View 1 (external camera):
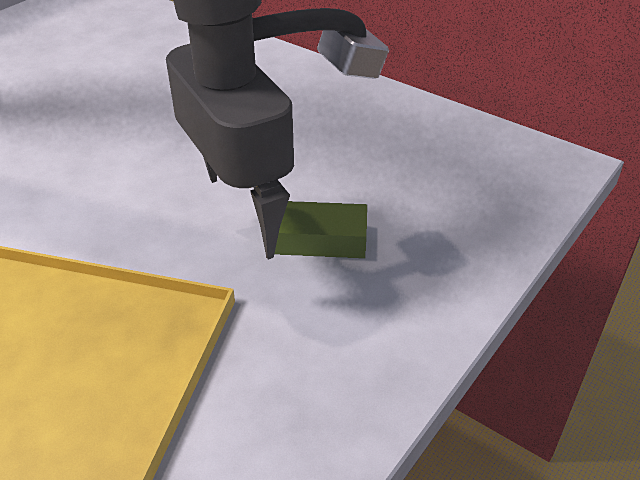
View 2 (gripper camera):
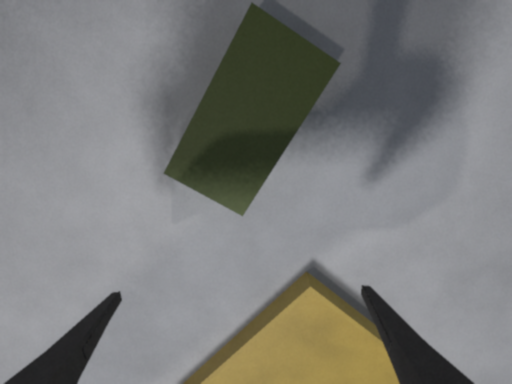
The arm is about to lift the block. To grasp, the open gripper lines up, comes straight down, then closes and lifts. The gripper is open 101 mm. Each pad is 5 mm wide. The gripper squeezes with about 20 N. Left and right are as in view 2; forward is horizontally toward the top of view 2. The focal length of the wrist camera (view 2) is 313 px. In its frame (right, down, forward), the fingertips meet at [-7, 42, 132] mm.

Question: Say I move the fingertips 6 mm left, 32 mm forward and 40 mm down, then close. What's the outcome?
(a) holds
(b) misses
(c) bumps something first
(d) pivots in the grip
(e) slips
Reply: e

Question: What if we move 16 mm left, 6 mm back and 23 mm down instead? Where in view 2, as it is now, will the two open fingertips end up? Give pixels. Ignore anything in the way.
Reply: [110, 275] and [313, 270]

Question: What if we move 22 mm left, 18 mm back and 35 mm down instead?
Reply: [111, 279] and [295, 274]

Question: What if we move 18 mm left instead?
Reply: [78, 295] and [317, 289]

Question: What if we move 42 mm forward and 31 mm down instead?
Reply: [134, 178] and [350, 171]

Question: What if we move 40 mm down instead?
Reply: [151, 247] and [338, 241]

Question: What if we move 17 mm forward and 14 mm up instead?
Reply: [98, 281] and [379, 274]
